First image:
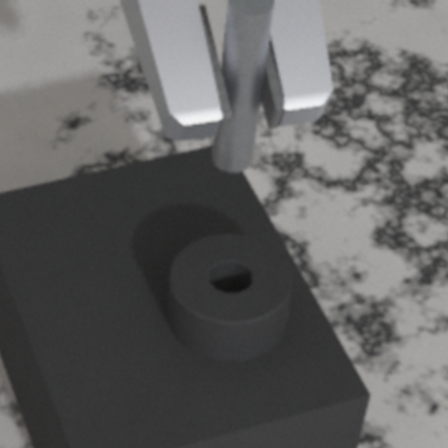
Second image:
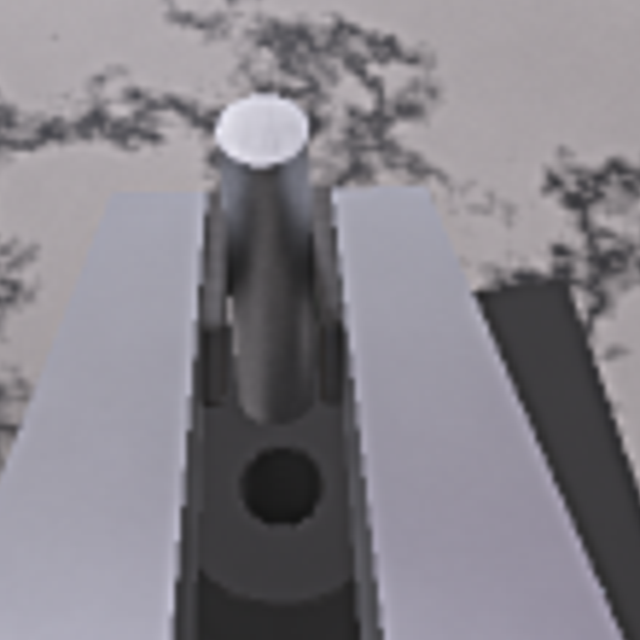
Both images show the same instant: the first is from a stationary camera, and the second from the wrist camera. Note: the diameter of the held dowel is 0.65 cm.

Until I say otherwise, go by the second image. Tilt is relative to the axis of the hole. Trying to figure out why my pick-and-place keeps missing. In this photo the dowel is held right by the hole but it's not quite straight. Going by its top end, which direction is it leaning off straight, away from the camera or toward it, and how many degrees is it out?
Away from the camera, 2°

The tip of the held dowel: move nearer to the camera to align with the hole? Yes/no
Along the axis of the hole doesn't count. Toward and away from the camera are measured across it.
no
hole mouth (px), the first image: [230, 276]
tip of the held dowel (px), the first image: [232, 157]
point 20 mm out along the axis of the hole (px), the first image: [238, 186]
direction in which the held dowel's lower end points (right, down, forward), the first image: [-0.04, 0.55, 0.84]
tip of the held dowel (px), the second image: [277, 387]
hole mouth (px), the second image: [281, 485]
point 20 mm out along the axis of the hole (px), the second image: [277, 351]
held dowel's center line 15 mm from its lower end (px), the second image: [270, 261]
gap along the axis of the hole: 22.0 mm
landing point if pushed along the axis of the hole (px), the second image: [282, 536]
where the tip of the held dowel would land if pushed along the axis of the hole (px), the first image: [224, 257]

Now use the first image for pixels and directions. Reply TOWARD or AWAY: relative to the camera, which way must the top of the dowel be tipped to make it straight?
AWAY
